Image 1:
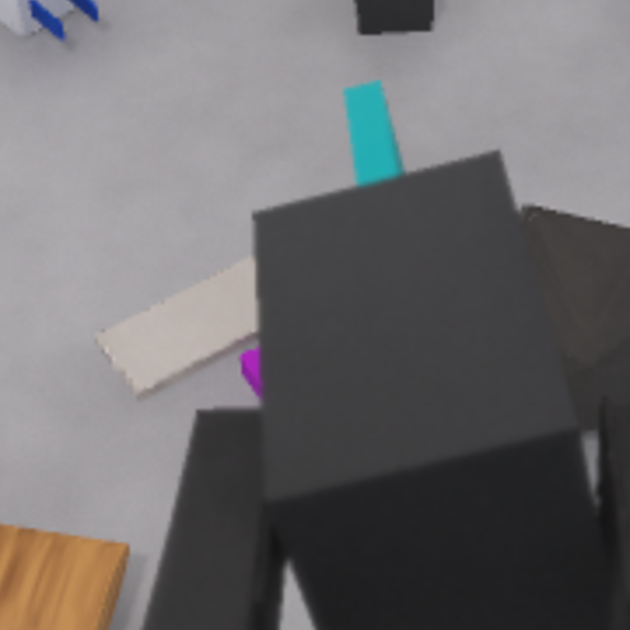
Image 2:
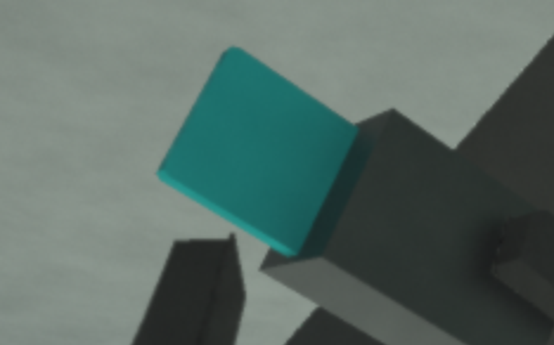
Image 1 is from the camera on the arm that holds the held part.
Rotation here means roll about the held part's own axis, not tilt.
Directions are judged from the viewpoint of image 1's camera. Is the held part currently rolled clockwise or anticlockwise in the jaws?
Anticlockwise
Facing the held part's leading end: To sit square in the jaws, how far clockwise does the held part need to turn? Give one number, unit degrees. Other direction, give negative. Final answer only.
-11.9
